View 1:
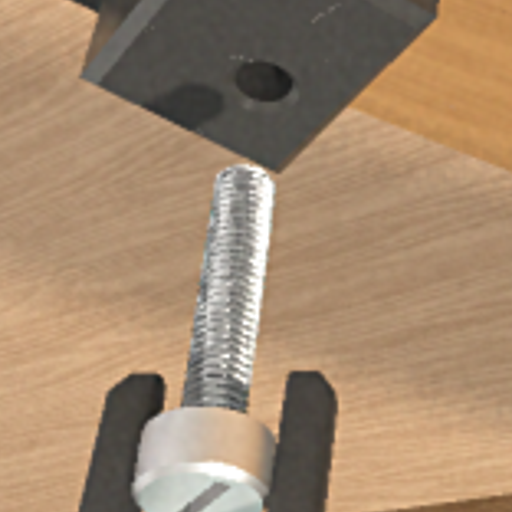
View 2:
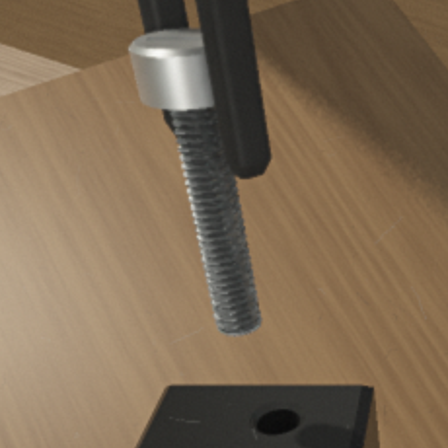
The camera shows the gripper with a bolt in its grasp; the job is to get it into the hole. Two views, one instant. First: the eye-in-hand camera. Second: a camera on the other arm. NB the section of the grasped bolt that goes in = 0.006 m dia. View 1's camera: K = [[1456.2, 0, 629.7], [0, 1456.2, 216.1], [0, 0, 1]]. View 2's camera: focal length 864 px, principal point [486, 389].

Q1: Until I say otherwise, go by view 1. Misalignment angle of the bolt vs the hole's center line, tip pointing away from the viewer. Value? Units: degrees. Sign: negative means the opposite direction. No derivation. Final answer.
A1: -0.3
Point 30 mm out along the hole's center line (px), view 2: [242, 226]
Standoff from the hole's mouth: 16.1 mm
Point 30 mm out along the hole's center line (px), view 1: [220, 308]
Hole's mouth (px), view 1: [262, 87]
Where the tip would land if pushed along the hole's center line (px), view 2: [258, 421]
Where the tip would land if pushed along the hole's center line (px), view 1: [267, 70]
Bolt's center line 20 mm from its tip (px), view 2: [210, 180]
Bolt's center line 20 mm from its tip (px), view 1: [222, 346]
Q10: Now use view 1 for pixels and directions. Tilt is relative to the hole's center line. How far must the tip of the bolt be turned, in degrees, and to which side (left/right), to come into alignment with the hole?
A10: 2.1 degrees, right
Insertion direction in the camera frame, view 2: [0.00, 0.80, 0.59]
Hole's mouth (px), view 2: [277, 417]
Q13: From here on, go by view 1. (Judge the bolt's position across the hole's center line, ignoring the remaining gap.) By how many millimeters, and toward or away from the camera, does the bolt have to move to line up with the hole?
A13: 2.7 mm away from the camera.
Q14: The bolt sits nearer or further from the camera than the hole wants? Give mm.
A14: Nearer, 2.7 mm.
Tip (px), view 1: [246, 182]
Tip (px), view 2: [239, 325]
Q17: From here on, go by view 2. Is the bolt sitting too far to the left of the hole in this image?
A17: Yes
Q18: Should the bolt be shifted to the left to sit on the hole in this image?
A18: No
